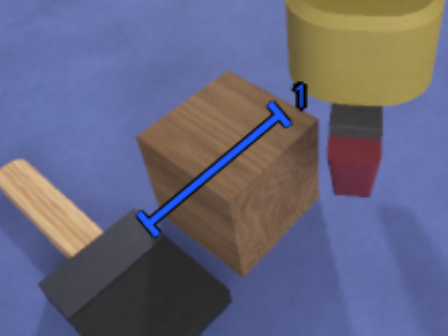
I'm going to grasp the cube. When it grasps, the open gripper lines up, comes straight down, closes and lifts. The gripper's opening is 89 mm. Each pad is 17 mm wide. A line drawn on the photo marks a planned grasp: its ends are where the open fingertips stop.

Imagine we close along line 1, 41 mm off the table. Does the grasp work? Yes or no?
Yes
